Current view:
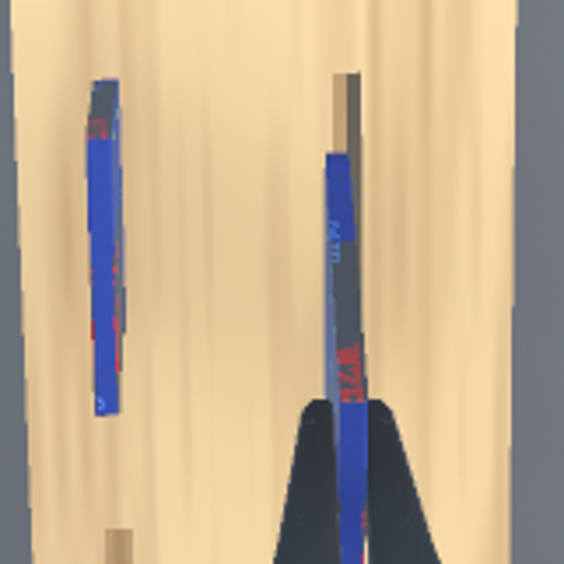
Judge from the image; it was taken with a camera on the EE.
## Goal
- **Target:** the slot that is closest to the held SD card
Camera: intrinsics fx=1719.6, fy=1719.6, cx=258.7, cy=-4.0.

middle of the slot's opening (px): (347, 201)
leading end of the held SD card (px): (335, 259)
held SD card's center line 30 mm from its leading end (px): (350, 502)
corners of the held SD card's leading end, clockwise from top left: (324, 150), (348, 150), (345, 360), (323, 361)
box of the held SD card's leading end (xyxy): [323, 150, 348, 361]
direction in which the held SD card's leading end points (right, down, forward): [0.00, -0.48, 0.88]
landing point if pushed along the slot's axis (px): (330, 245)
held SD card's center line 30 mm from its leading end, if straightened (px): (378, 390)

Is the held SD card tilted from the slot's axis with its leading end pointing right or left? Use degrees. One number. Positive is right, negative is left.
9

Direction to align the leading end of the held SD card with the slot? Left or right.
right

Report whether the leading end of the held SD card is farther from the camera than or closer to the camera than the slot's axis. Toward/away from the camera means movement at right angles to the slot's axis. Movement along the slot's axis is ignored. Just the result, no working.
farther

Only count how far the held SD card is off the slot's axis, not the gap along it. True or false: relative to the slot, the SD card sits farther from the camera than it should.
True

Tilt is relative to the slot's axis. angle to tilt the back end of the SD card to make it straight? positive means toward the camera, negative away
+17°

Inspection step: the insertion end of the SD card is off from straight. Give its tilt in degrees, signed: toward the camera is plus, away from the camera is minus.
17°

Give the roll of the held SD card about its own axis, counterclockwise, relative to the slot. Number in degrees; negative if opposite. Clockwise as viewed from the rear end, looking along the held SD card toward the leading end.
0
